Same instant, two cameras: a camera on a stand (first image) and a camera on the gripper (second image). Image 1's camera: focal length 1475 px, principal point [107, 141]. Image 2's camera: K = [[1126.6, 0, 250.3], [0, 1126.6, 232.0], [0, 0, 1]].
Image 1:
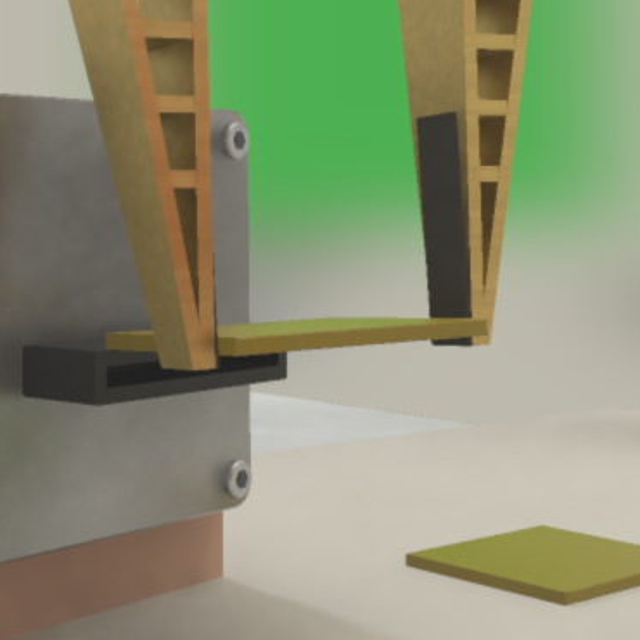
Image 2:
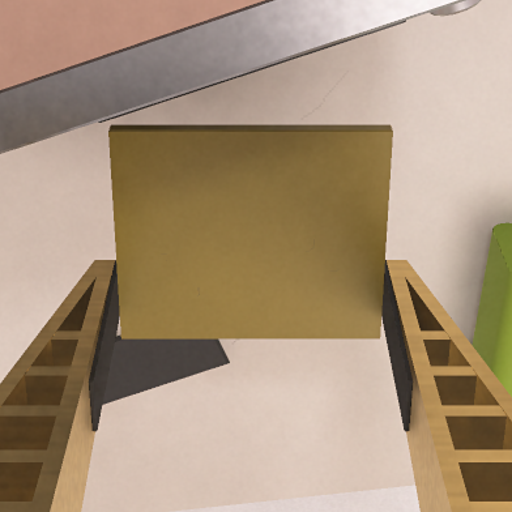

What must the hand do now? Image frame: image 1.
Tilt the grasped tile's rear end 19 degrees away from the camera, pivoting on its leading end. Shift the grasped tile 5 mm down in the image and 3 mm away from the camera. Then guide it straight in.
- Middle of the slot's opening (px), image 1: [198, 366]
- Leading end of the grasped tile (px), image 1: [224, 332]
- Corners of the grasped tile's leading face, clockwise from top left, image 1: [104, 333], [333, 317], [334, 331], [105, 349]
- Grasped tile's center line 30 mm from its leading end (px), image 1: [343, 335]
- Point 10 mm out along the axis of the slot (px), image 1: [249, 370]
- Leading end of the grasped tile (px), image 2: [250, 127]
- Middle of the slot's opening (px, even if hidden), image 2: [248, 63]
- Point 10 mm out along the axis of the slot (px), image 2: [270, 122]
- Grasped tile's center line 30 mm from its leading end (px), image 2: [250, 307]
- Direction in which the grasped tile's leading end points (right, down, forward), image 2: [0.00, -0.89, -0.46]
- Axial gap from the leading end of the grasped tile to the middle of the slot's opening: 7 mm
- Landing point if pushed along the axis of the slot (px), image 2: [234, 83]
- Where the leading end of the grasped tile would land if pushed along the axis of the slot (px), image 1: [188, 329]

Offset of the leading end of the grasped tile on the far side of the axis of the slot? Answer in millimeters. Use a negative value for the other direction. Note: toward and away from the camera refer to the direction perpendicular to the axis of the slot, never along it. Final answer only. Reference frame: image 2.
-5

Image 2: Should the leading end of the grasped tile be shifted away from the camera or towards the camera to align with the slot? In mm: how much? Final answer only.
Away, 5 mm
